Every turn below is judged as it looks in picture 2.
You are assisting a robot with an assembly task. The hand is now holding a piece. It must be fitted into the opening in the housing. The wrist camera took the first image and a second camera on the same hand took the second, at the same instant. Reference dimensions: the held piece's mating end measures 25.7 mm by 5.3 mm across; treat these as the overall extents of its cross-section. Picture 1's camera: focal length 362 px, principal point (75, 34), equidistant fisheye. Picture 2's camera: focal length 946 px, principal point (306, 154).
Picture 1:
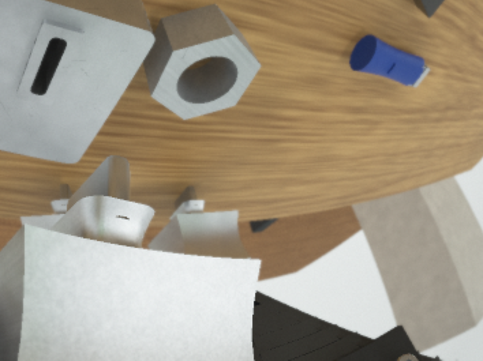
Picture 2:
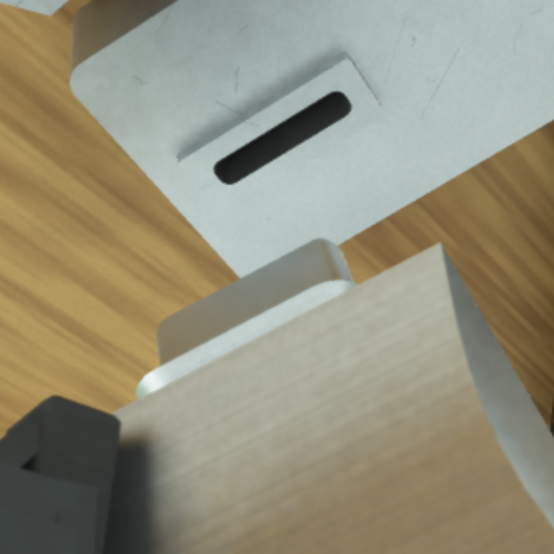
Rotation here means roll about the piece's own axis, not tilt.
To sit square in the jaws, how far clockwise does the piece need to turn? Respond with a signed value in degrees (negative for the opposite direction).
-25
